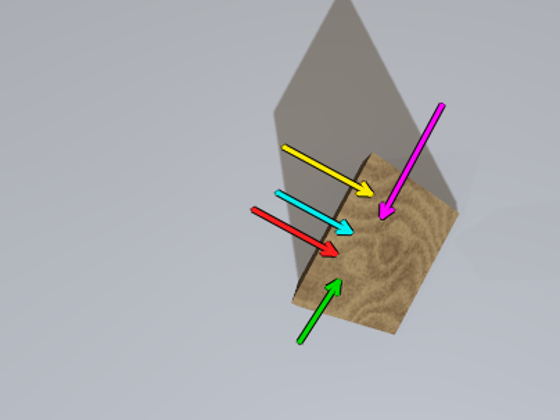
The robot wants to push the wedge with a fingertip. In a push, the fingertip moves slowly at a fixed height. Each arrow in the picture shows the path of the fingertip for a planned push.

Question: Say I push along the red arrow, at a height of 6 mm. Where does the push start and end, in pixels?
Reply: From (253, 209) to (335, 253)

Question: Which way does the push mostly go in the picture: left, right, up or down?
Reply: right

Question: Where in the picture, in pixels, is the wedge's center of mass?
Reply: (367, 242)

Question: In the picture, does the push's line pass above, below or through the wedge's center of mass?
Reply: Below it

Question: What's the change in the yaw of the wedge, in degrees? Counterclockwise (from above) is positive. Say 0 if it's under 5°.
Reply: 15
